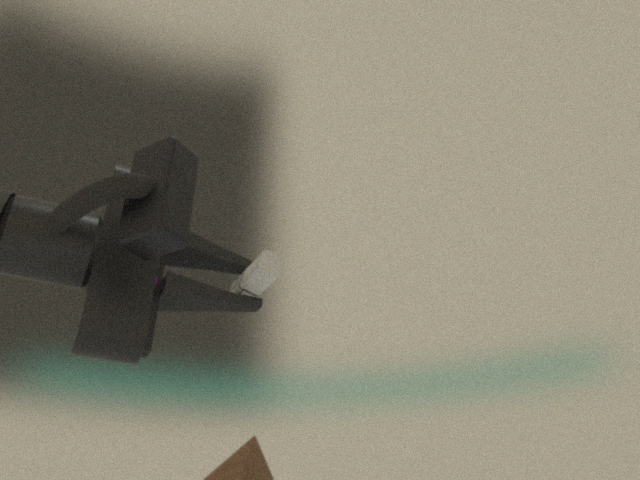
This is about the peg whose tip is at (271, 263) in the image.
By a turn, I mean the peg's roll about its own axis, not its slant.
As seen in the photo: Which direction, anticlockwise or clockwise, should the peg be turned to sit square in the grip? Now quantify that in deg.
anticlockwise, 16°

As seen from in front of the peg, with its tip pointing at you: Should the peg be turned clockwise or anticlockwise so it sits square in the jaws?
anticlockwise
